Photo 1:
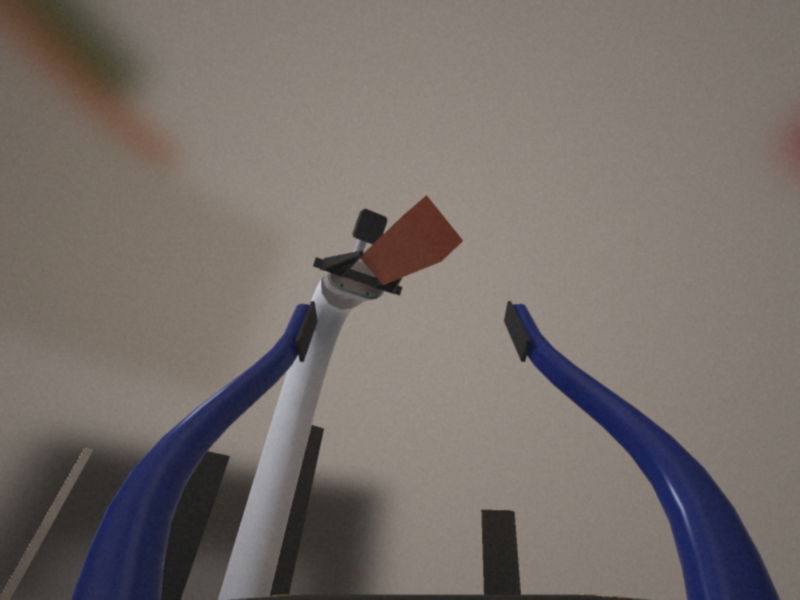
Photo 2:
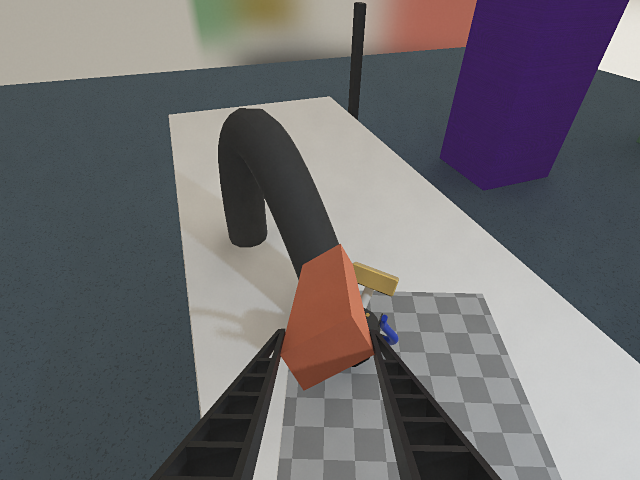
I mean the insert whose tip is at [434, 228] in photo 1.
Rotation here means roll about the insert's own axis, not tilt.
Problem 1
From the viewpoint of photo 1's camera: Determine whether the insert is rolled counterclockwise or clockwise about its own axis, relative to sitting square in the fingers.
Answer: clockwise
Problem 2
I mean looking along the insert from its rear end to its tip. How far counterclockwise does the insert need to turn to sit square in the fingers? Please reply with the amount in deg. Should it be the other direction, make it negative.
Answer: -30
